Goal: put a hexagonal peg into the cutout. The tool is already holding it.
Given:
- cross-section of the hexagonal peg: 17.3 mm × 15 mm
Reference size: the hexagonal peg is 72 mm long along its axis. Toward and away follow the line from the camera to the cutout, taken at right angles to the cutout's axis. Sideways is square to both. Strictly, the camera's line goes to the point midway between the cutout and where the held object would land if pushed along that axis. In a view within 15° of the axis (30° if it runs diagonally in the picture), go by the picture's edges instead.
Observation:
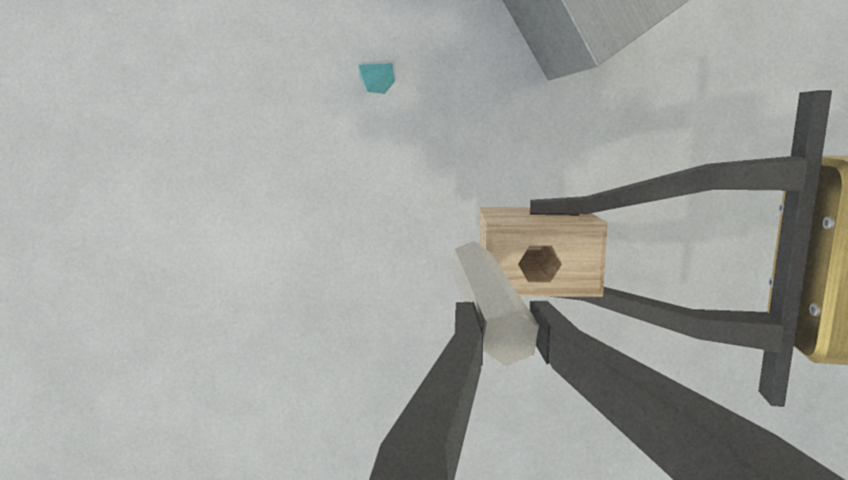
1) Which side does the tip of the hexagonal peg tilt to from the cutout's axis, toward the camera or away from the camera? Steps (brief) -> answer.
Tip at (470, 260)
50 mm back along its center line: (494, 307)
If it were straight, that would be at (478, 302)
The difference has a component of 10.7 px away from the camera
At about 3.09 px/mm, that's 10.7 / 3.09 = 3.5 mm
Its rear end leans asin(3.5 / 50) = 4° that way, so its tip points toward the camera
Final answer: toward

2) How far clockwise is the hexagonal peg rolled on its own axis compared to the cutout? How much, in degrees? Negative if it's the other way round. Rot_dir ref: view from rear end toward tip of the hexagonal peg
-21

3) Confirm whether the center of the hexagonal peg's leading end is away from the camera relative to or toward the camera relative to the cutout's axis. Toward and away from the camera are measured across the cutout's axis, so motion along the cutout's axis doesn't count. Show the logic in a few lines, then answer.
Tip at (470, 260), cutout at (539, 264)
Gap along the axis ≈ 0.9 mm
Pushed straight in, it lands at (470, 260)
Its miss has a component of 30.1 px toward the camera
Scale that way ≈ 2.39 px/mm
Offset = 30.1 / 2.39 = 12.6 mm
Final answer: toward

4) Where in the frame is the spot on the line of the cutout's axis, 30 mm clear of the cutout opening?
(555, 286)

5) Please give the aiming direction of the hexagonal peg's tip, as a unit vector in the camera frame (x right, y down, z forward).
[-0.06, -0.24, 0.97]

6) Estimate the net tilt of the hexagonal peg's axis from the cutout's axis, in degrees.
6°
